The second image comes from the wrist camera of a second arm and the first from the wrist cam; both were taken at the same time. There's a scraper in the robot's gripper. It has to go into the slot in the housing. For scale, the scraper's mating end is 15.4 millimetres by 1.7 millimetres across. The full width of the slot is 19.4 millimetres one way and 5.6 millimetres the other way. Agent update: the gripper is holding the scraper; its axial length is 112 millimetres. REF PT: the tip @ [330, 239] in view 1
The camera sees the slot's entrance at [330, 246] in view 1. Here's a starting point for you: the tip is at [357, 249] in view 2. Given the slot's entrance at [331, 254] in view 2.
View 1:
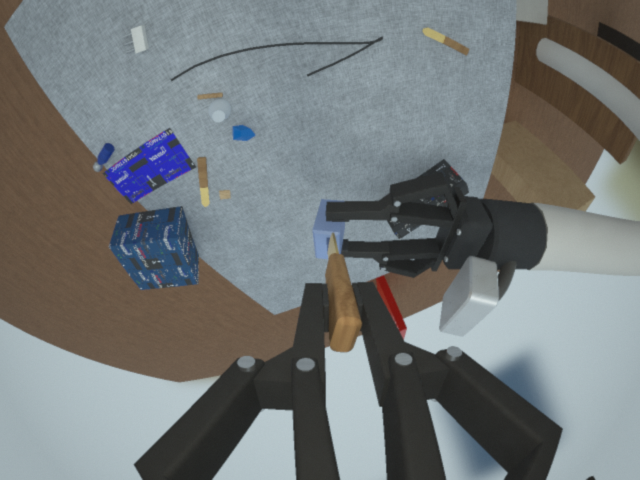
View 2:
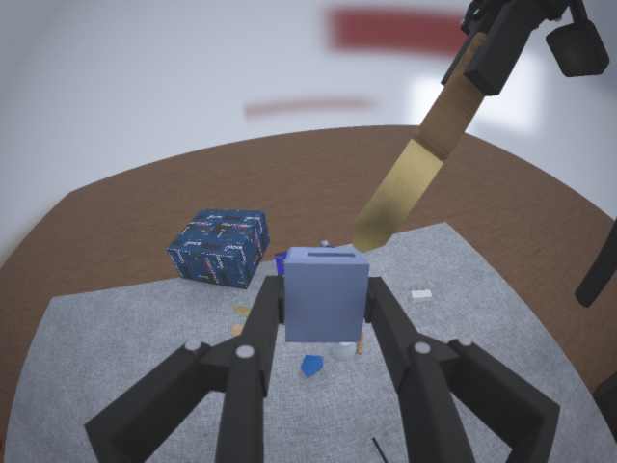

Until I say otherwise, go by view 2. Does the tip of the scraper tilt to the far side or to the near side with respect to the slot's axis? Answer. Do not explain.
far side
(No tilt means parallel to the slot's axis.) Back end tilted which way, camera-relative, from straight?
Toward the camera.
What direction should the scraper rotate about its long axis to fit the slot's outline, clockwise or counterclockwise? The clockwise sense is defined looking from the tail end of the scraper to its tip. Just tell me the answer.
counterclockwise
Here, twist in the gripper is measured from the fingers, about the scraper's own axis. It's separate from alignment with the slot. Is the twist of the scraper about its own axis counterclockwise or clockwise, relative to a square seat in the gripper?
clockwise
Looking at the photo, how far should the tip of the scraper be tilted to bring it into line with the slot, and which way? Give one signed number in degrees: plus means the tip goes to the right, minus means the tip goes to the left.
32°
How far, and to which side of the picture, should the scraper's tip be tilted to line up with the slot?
32° to the right
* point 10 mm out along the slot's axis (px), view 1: [328, 256]
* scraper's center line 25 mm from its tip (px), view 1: [332, 251]
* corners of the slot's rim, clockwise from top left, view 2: [307, 252], [353, 253], [355, 256], [307, 256]
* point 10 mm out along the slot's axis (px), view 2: [332, 230]
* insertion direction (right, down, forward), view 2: [-0.02, 0.98, 0.18]
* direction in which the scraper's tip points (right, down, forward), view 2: [-0.52, 0.78, 0.34]
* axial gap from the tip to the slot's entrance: 2.5 mm
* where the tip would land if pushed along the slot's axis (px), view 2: [357, 255]
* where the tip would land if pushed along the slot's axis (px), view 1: [330, 236]
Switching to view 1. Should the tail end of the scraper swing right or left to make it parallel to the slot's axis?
left
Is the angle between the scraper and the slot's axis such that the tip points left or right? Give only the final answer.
left
